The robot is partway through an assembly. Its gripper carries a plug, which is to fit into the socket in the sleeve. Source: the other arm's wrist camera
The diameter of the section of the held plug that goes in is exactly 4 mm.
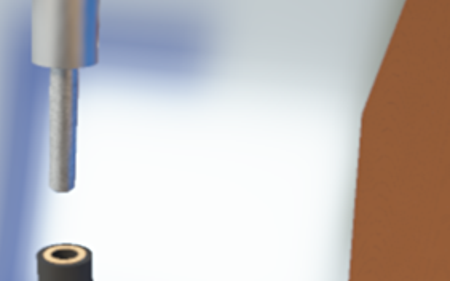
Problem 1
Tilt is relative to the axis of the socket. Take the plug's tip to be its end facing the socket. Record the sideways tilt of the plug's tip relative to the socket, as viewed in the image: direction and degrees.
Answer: Left, 3°
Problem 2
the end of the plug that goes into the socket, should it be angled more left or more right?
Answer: right
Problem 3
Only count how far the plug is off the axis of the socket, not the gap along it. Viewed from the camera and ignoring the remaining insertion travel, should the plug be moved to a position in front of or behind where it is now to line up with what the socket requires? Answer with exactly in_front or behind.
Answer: in_front
